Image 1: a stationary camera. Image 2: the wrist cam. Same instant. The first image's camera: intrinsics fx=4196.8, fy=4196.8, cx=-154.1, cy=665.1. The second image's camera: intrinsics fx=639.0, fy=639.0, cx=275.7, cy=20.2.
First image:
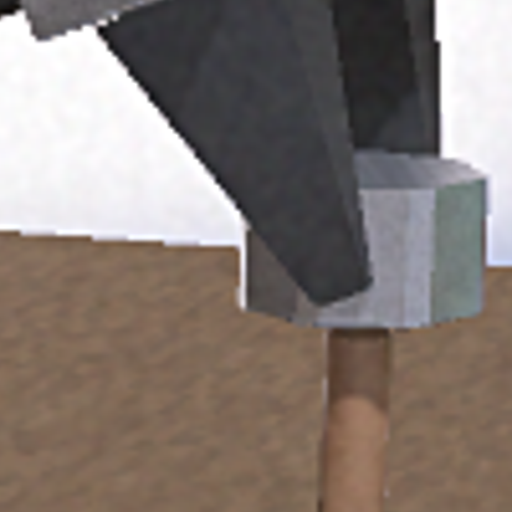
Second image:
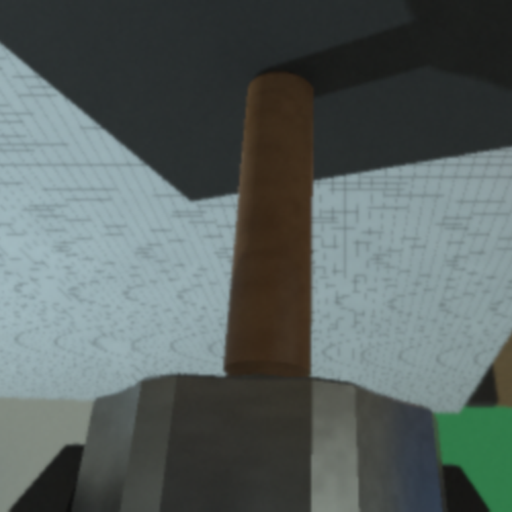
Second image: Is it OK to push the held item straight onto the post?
Yes. It's lined up and straight, so guide it straight on.
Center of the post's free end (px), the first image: x=359, y=326
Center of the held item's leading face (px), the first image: x=360, y=306
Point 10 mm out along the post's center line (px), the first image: x=362, y=249
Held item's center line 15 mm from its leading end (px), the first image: x=364, y=190
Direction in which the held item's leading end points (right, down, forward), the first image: [0.00, 0.96, 0.27]
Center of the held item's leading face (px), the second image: x=264, y=413
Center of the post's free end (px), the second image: x=266, y=382
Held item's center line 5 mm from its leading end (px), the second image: x=261, y=479
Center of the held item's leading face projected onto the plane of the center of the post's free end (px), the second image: x=266, y=382
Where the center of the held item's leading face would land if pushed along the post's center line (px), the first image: x=359, y=326
